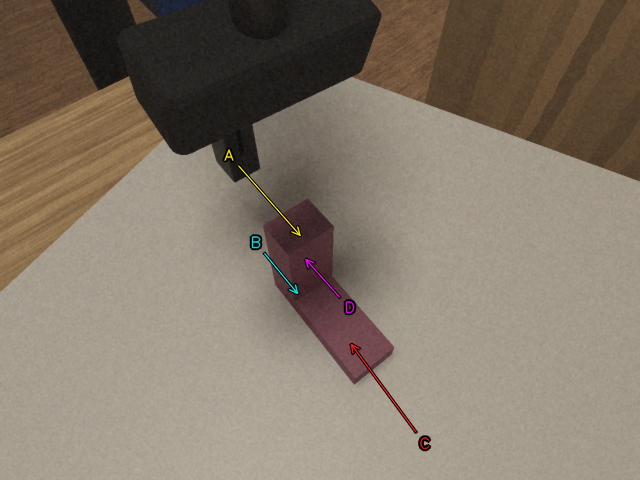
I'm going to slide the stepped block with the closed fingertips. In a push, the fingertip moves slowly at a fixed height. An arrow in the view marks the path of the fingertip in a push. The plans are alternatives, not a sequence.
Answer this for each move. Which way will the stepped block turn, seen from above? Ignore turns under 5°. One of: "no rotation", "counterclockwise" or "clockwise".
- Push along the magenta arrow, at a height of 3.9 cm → no rotation
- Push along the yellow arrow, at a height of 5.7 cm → no rotation
